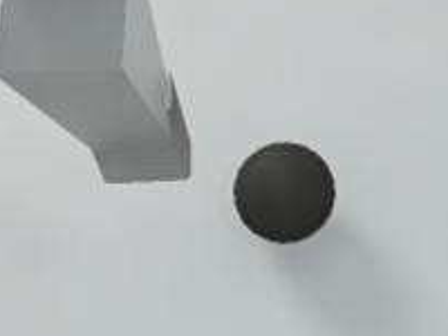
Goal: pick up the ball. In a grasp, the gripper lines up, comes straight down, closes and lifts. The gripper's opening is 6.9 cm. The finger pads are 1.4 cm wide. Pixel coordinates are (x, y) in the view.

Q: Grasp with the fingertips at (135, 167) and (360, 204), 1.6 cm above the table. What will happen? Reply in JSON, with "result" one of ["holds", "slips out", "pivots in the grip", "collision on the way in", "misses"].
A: {"result": "holds"}
